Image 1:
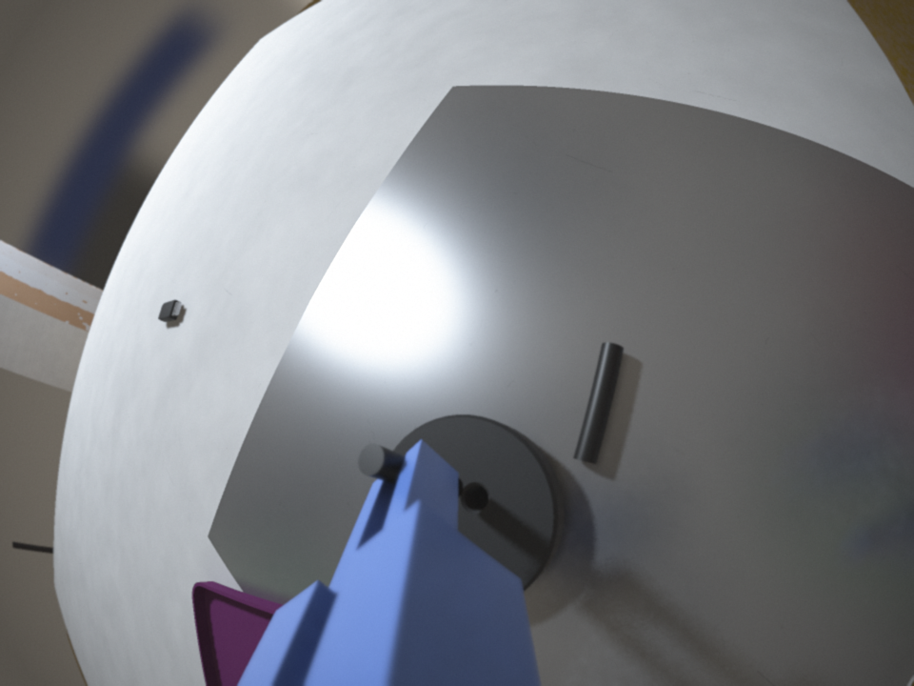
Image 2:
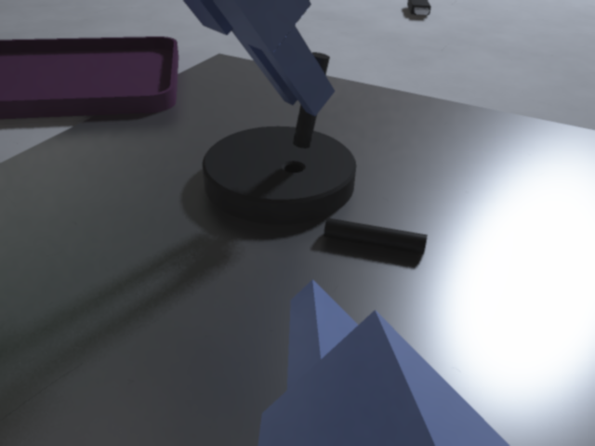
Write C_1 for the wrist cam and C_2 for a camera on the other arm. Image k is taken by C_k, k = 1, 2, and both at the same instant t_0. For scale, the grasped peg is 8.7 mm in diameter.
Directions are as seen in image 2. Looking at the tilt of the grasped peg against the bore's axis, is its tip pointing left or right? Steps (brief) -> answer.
Tip at (301, 144)
30 mm back along its center line: (314, 84)
If it were straight, that would be at (303, 84)
The difference has a component of 10.9 px right
At about 2.22 px/mm, that's 10.9 / 2.22 = 4.9 mm
Its rear end leans asin(4.9 / 30) = 9° that way, so its tip points left
Final answer: Left
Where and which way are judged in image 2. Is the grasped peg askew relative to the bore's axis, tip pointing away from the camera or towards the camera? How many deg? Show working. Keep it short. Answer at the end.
Tip at (301, 144)
30 mm back along its center line: (314, 84)
If it were straight, that would be at (303, 84)
The difference has a component of 1.6 px away from the camera
At about 0.83 px/mm, that's 1.6 / 0.83 = 1.9 mm
Its rear end leans asin(1.9 / 30) = 4° that way, so its tip points towards the camera
Final answer: Towards, 4°
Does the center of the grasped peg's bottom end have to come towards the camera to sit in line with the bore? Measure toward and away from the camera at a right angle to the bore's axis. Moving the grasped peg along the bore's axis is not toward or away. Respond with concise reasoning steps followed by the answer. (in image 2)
Image 2: tip at (301, 144), bore at (293, 166)
Image 1: tip at (452, 488), bore at (475, 498)
Let g be the gap along the axis, d the offset away from image 2's camera, and s the offset to the right in image 2
s ≈ 3.4 mm
In image 2 it looks 10.8 mm out along the axis: 0.87 g + 0.5 d = 10.8
In image 1 it looks 7.5 mm out along the axis: 0.39 g + 0.9 d - 0.17 s = 7.5
Solving: g = 9.7 mm, d = 4.8 mm
Final answer: Yes
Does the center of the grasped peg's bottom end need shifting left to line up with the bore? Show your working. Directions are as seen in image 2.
Tip at (301, 144), bore at (293, 166)
Gap along the axis ≈ 9.9 mm
Pushed straight in, it lands at (300, 162)
Its miss has a component of 6.9 px right
Scale that way ≈ 2.04 px/mm
Offset = 6.9 / 2.04 = 3.4 mm
Final answer: Yes
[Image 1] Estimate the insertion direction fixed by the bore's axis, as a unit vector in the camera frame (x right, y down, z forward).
[0.42, 0.30, 0.85]
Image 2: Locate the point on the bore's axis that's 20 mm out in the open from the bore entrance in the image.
(294, 129)
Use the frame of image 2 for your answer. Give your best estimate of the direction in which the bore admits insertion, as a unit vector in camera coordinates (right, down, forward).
[-0.03, 0.81, 0.59]
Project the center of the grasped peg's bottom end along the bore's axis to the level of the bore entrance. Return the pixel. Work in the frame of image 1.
(464, 487)
